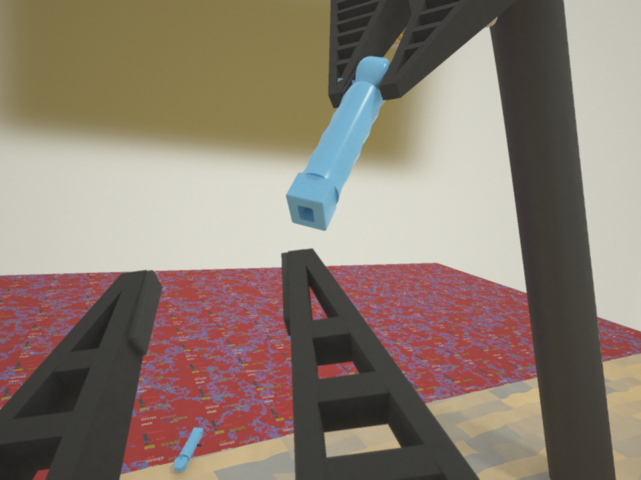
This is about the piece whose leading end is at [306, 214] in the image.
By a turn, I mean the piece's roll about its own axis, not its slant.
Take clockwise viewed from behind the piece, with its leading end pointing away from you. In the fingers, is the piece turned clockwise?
No
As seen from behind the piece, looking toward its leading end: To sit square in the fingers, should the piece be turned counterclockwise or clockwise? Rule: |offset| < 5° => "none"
Clockwise
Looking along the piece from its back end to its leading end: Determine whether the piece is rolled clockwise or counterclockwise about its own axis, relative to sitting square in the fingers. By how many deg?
Counterclockwise, 20°
